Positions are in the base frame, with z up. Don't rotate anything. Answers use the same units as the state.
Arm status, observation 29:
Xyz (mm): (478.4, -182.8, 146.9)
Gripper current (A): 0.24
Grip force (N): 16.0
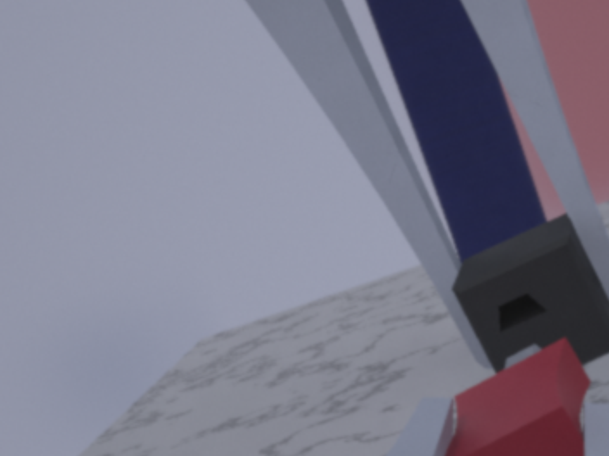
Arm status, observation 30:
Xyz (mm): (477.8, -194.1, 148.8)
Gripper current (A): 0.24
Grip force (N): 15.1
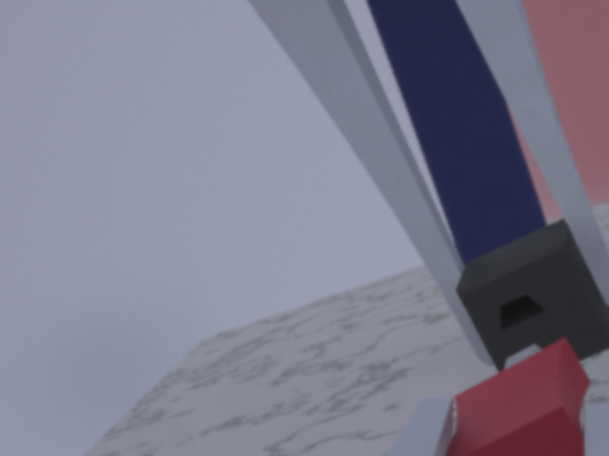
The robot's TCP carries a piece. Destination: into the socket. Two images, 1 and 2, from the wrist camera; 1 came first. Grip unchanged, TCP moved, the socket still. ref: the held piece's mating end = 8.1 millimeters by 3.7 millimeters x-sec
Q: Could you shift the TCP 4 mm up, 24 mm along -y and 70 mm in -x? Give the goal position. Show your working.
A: Now at (477.8, -194.1, 148.8)
Move by (-70.0, -24.0, 4.0)
x: 477.8 - 70.0 = 407.8
y: -194.1 - 24.0 = -218.1
z: 148.8 + 4.0 = 152.8
So: (407.8, -218.1, 152.8)
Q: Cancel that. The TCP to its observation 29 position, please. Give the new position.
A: (478.4, -182.8, 146.9)
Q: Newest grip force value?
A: 15.1 N
